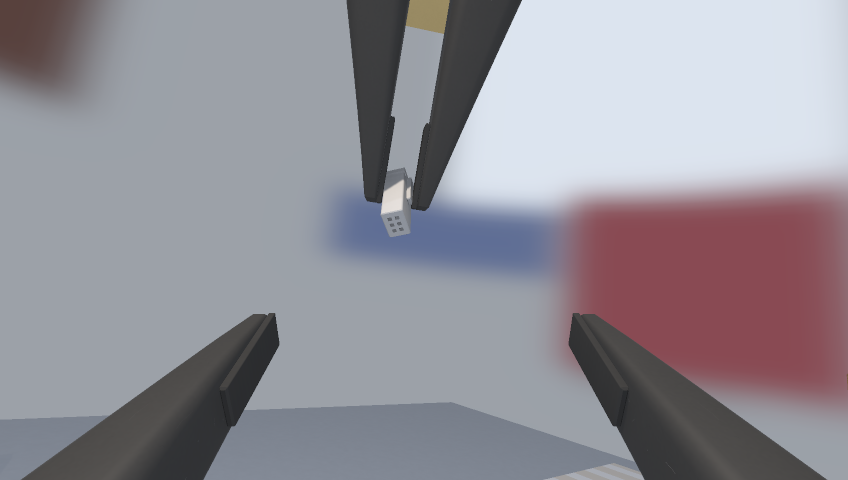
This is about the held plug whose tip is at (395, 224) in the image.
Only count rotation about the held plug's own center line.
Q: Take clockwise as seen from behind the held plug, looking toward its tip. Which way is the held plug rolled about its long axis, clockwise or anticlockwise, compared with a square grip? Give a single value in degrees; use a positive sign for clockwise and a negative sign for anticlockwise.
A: 25
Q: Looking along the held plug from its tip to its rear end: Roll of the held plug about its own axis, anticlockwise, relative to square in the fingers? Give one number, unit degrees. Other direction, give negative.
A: 25
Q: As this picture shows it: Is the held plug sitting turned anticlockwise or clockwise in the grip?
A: anticlockwise
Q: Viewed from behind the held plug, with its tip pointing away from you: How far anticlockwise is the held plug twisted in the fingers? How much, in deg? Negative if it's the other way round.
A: -25
